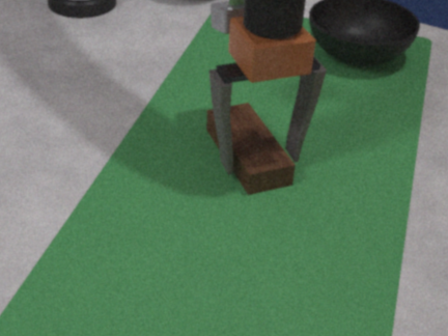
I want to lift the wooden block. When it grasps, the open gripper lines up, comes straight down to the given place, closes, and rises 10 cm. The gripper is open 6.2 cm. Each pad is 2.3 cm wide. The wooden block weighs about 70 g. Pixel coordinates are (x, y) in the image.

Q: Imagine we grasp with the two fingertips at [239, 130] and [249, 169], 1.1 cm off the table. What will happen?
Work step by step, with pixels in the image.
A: Way in: a finger hits the wooden block at [241, 161].
Answer: A finger hits the wooden block on the way in.
